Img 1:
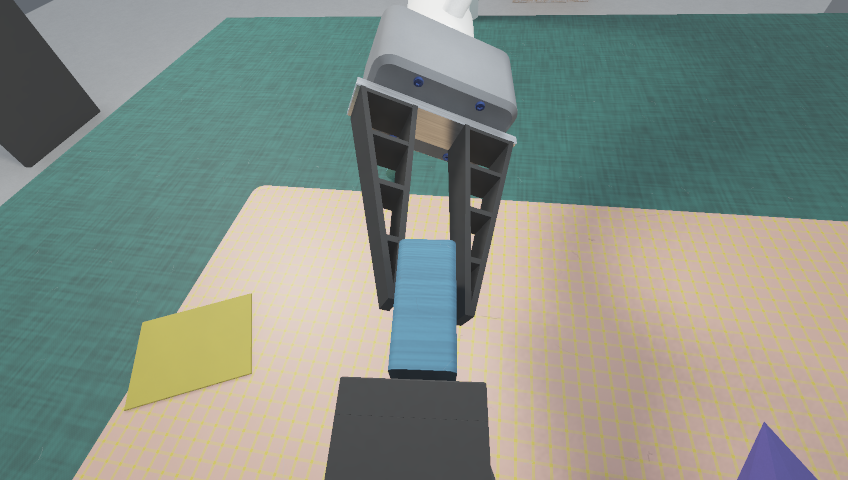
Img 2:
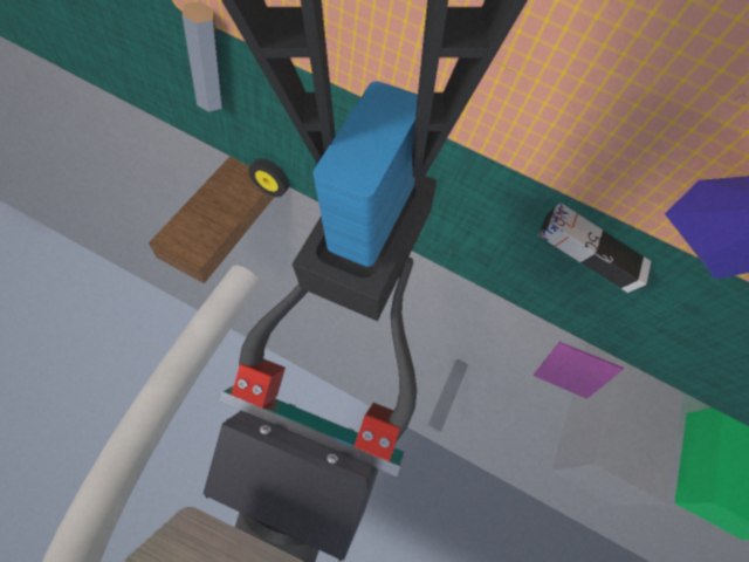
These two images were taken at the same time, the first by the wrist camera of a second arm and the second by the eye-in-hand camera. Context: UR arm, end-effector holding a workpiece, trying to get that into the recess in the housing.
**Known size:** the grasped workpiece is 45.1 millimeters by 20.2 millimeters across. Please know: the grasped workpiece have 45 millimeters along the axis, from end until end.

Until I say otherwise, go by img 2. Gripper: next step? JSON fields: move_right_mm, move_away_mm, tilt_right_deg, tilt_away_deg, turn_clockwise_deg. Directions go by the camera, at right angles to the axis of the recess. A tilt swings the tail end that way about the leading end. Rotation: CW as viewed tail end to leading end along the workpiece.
{"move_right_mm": -1.8, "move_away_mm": 0.7, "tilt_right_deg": 0, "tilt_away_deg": 0, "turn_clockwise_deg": 0}

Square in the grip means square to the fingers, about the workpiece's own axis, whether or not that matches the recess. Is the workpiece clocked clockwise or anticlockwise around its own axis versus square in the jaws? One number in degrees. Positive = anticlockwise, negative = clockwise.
-25
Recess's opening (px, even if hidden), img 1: (417, 404)
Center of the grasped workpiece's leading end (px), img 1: (424, 389)
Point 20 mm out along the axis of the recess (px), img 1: (420, 344)
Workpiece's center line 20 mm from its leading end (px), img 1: (426, 331)
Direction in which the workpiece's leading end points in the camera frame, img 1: [-0.05, 0.83, -0.56]
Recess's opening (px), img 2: (367, 219)
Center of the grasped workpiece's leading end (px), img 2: (372, 214)
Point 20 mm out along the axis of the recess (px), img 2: (367, 190)
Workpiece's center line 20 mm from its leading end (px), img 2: (371, 183)
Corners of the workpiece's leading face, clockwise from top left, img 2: (372, 166), (416, 181), (371, 268), (324, 249)
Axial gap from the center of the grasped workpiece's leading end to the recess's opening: 4.8 mm
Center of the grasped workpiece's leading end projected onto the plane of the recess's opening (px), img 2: (372, 221)
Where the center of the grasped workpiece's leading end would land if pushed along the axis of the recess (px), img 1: (423, 404)
